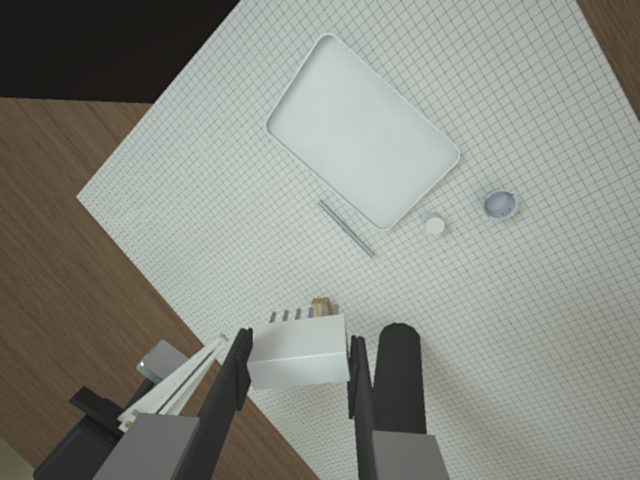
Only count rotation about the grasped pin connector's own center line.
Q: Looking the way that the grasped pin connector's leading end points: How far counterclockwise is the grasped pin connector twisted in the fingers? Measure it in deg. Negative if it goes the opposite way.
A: 12.2
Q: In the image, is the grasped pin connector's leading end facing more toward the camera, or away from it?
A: Away
